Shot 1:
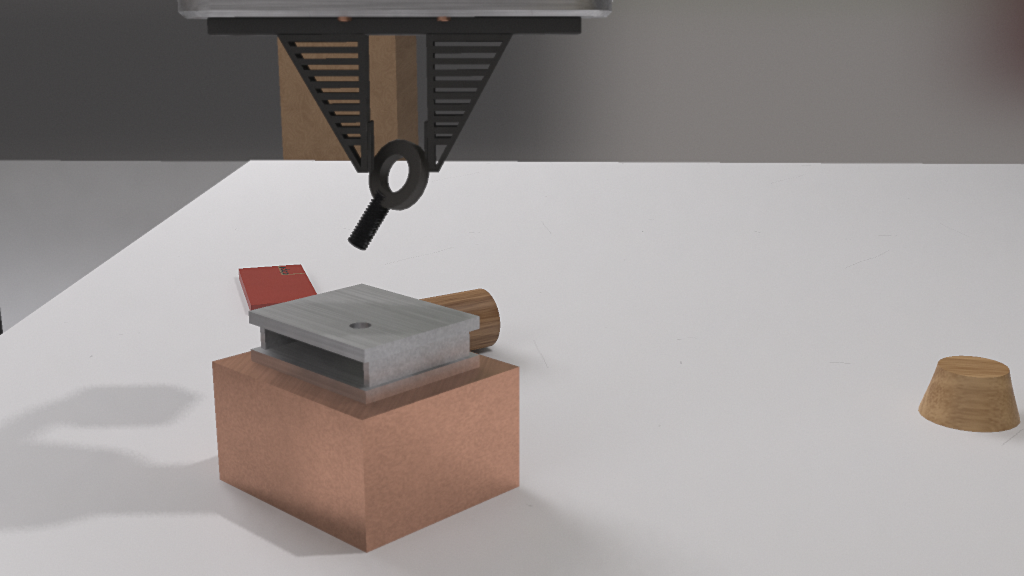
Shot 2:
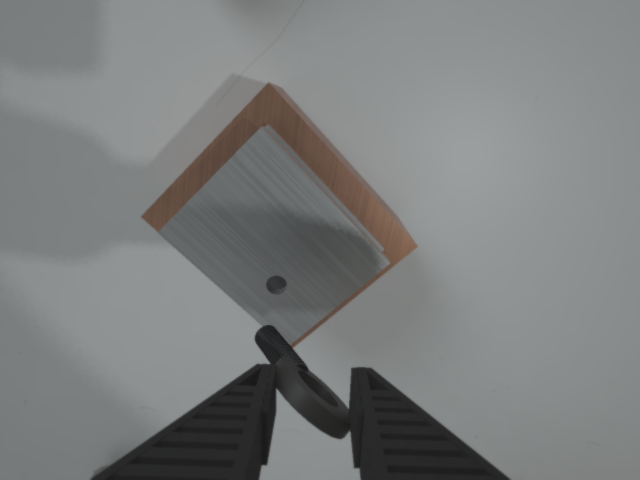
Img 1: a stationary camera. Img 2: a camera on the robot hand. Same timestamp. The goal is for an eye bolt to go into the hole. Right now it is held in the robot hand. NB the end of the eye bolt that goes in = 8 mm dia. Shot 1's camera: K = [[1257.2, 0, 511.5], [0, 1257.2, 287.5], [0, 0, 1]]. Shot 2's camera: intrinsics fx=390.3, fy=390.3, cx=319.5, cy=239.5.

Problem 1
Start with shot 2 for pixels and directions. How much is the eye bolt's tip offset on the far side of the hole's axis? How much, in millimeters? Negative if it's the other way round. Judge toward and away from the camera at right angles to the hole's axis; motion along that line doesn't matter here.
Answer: 2.6

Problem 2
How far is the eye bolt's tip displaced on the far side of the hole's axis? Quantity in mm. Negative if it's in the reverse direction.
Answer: 2.6

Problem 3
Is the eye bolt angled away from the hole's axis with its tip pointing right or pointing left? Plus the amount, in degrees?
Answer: Left, 31 deg

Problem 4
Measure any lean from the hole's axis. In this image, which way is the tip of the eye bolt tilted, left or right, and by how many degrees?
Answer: Left, 31 degrees
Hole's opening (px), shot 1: [360, 325]
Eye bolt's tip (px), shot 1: [356, 244]
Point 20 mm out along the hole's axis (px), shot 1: [358, 273]
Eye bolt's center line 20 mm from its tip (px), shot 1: [383, 199]
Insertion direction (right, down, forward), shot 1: [0.00, 0.96, 0.26]
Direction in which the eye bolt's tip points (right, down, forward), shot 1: [-0.52, 0.82, 0.24]
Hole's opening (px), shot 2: [276, 285]
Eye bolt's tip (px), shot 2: [265, 335]
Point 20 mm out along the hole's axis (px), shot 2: [270, 310]
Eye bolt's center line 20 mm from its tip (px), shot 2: [293, 371]
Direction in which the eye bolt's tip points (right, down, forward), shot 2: [-0.51, -0.33, 0.79]
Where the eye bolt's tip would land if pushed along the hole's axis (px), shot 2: [276, 291]
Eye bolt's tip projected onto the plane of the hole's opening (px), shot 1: [359, 327]
